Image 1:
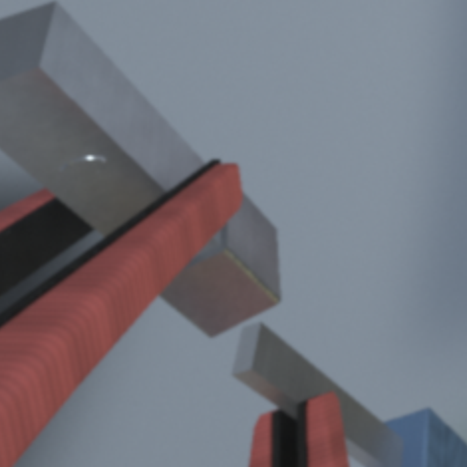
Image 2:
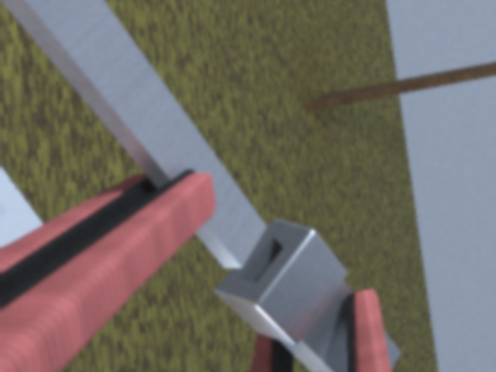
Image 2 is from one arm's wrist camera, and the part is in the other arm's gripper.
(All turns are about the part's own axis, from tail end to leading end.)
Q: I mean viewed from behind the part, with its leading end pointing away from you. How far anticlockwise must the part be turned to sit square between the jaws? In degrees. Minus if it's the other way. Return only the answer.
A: -31
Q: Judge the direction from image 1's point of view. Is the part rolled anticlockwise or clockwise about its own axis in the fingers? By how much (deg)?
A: anticlockwise, 31°
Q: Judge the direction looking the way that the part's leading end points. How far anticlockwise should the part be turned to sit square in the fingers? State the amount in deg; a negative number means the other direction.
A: -31
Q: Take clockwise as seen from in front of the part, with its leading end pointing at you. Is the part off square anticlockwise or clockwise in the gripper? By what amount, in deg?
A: clockwise, 31°
